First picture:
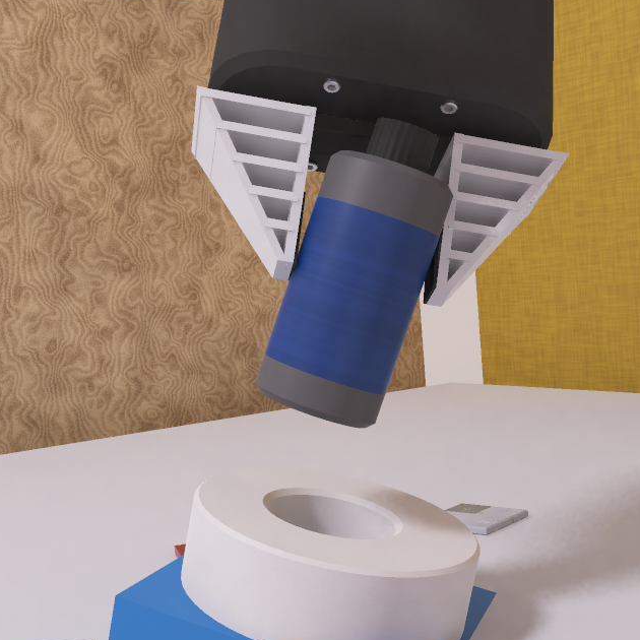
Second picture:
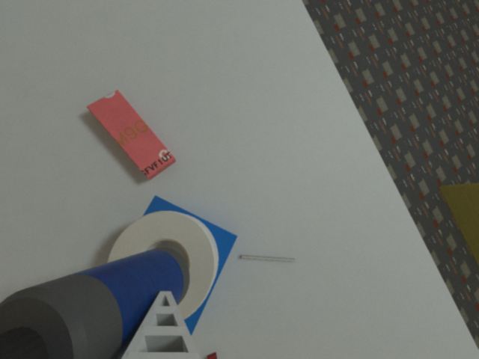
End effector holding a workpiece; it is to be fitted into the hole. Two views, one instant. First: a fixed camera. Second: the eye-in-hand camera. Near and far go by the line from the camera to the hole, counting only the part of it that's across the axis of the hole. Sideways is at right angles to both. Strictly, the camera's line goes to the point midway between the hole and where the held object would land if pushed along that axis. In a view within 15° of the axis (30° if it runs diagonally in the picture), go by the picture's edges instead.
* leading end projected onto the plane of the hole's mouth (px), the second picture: (176, 268)
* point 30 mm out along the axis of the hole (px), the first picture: (351, 412)

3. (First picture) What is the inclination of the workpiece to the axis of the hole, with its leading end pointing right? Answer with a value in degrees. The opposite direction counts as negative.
-8
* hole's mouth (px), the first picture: (332, 512)
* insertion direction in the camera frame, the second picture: [-0.02, 0.25, 0.97]
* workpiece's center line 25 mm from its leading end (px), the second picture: (136, 293)
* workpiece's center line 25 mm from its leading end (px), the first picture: (341, 325)

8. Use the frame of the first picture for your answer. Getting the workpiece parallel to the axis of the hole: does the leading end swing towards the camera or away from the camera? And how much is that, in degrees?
6° away

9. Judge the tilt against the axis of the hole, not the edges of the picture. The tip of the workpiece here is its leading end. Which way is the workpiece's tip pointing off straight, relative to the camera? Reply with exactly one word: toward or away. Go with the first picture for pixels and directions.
toward
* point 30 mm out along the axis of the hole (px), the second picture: (144, 275)

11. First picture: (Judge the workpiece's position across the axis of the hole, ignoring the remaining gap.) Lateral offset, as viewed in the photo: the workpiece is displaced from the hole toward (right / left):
Left

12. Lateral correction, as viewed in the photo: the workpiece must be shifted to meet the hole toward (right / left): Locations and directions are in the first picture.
Right
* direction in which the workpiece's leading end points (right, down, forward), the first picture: [-0.32, 0.95, 0.06]
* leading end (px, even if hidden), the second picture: (163, 277)
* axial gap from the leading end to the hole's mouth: 29.0 mm
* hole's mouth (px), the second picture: (162, 266)
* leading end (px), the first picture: (313, 408)
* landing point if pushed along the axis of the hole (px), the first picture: (295, 505)
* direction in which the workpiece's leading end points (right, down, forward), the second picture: [0.14, 0.17, 0.98]
